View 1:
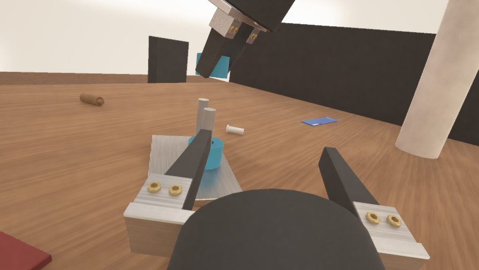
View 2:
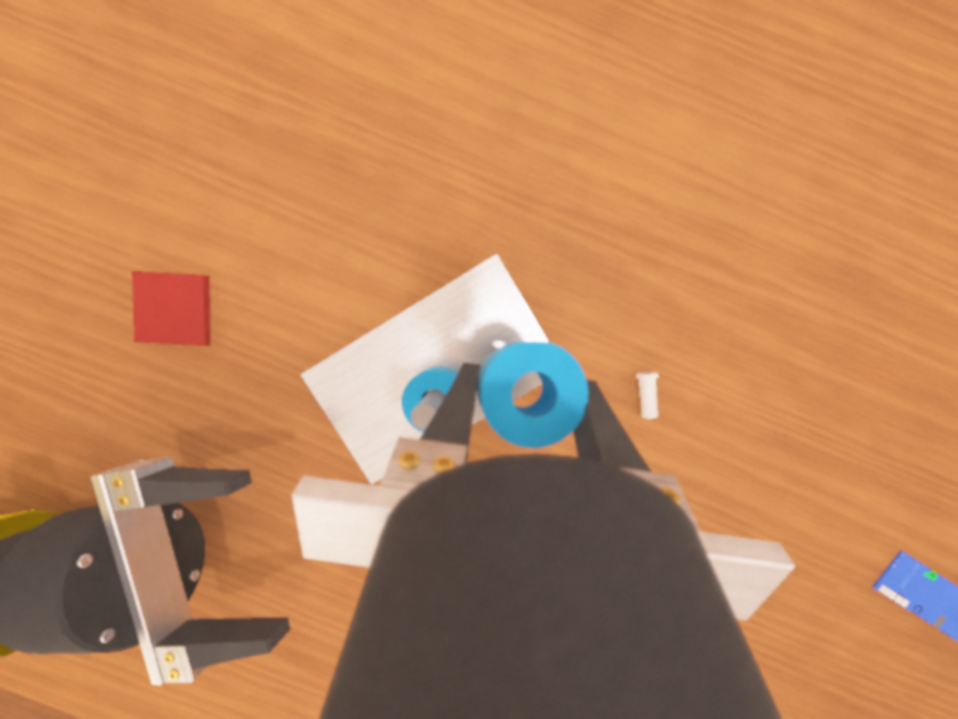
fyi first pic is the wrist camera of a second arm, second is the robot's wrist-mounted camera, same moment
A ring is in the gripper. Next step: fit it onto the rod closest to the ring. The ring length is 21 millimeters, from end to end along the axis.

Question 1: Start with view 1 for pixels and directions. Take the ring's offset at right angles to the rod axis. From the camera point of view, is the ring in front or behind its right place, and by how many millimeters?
Behind, 5.0 mm

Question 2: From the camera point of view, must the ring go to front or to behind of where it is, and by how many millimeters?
To front, 5.0 mm

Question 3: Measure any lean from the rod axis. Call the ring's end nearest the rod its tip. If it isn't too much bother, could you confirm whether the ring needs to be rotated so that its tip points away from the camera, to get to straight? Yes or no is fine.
Yes

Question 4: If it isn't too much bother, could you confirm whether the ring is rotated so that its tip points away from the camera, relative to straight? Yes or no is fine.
No

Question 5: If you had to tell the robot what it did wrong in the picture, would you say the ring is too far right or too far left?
I'd say it's too far right.

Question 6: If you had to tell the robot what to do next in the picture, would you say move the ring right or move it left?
I'd say move it left.
